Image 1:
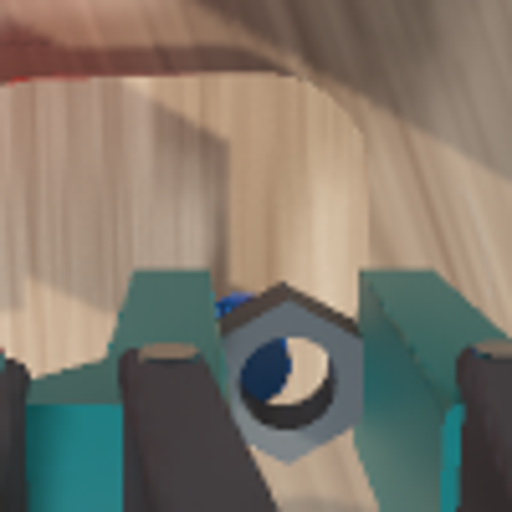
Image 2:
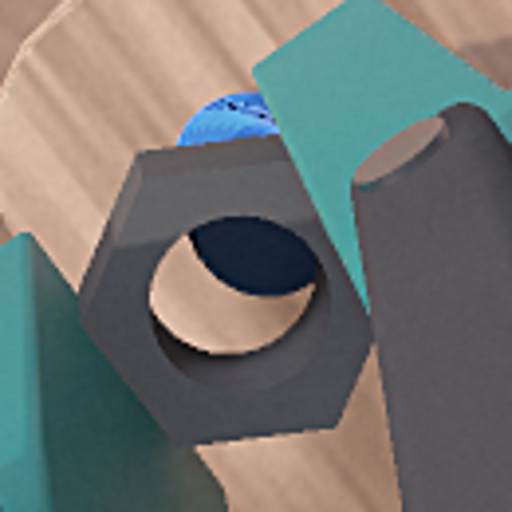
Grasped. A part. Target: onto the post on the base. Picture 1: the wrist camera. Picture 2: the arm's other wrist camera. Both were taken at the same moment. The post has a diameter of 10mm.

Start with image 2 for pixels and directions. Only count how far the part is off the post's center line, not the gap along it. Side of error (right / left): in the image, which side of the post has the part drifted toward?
Left

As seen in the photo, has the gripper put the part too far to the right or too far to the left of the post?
It has put it too far to the left.

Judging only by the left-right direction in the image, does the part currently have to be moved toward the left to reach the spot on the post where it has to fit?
No

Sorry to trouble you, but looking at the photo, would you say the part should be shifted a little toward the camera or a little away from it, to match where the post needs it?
toward

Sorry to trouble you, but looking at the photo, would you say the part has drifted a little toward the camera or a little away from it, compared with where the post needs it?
away
